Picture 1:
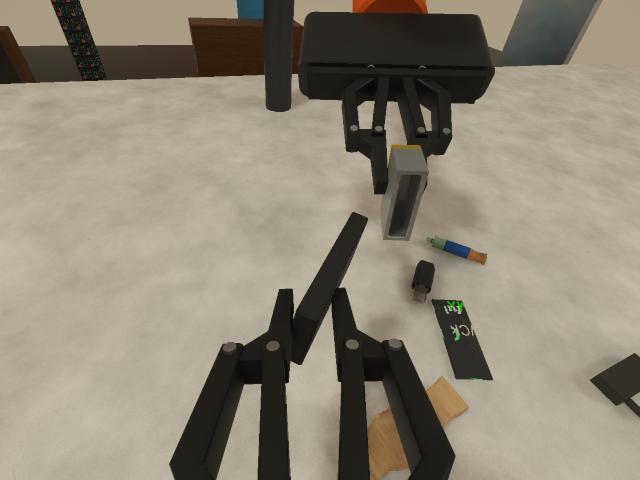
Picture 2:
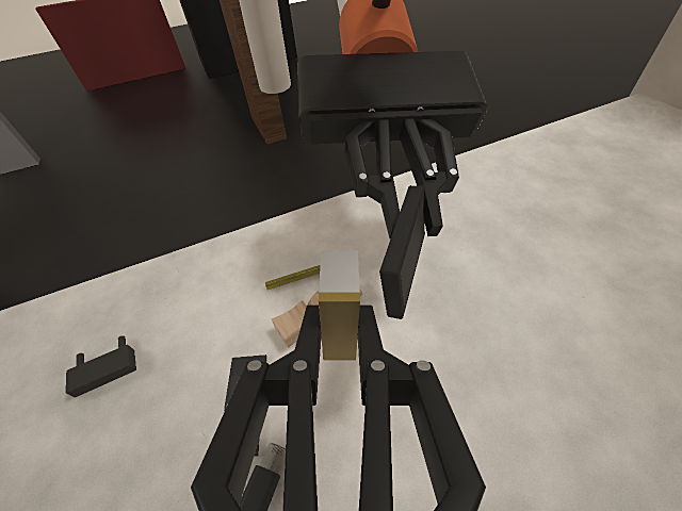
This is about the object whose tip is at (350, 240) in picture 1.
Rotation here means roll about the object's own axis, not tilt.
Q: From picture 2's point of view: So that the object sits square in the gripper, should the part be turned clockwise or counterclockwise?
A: clockwise
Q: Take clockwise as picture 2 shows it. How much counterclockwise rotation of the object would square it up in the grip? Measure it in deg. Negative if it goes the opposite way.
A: -12
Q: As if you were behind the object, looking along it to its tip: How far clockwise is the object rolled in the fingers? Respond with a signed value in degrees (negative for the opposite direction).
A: 12
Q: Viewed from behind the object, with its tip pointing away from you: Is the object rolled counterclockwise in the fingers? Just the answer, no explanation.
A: no
